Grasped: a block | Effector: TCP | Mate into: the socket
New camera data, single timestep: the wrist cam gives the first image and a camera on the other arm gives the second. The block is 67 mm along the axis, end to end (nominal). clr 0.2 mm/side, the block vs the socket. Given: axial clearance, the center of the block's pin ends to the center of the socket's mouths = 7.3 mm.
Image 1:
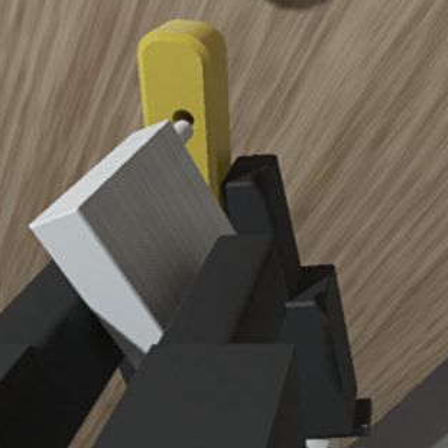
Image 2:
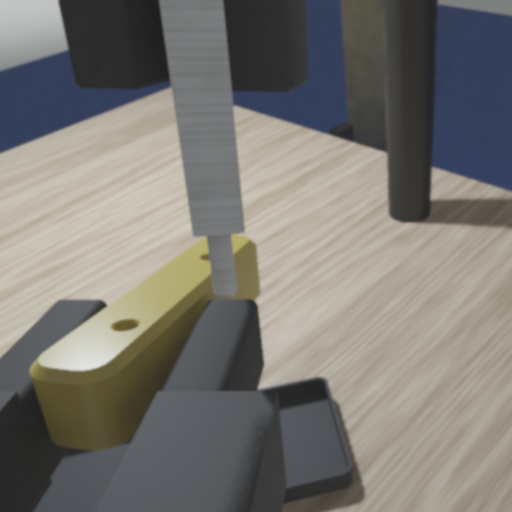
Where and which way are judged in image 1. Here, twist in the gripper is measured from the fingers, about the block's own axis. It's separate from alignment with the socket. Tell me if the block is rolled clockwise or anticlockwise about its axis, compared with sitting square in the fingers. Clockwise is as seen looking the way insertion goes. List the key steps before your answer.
Across its leading end, its midline runs from [180, 120] to [268, 276]
Square in the fingers, that would run from [212, 115] to [239, 280]
So it's rolled about 21° anticlockwise
Final answer: Anticlockwise

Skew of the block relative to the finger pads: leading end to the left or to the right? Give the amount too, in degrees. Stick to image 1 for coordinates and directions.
0 deg

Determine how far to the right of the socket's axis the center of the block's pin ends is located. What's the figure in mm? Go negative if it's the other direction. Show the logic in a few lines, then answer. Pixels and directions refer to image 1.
Leading end at [227, 203], socket at [189, 197]
Gap along the axis ≈ 7.3 mm
Pushed straight in, it lands at [233, 192]
Its miss has a component of 44.4 px to the right
Scale that way ≈ 3.49 px/mm
Offset = 44.4 / 3.49 = 12.7 mm
Final answer: 12.7

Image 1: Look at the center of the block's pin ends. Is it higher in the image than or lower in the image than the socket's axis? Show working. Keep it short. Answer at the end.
Leading end at [227, 203], socket at [189, 197]
Gap along the axis ≈ 7.3 mm
Pushed straight in, it lands at [233, 192]
Its miss has a component of 4.0 px toward the top of the picture
Scale that way ≈ 3.27 px/mm
Offset = 4.0 / 3.27 = 1.2 mm
Final answer: Higher

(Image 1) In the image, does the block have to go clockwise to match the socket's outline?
Yes.

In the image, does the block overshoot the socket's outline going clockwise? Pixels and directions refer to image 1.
No.
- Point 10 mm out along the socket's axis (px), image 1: [178, 211]
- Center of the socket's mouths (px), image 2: [173, 286]
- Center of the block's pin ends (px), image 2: [220, 259]
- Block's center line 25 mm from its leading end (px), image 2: [207, 156]
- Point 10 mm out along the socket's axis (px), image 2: [167, 249]
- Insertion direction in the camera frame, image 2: [-0.01, 0.87, 0.49]
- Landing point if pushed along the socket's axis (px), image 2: [223, 286]

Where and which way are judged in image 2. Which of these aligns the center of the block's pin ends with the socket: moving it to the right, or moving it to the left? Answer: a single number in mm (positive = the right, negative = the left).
-12.3

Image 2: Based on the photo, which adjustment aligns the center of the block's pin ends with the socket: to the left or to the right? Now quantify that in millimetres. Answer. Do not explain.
12.3 mm left
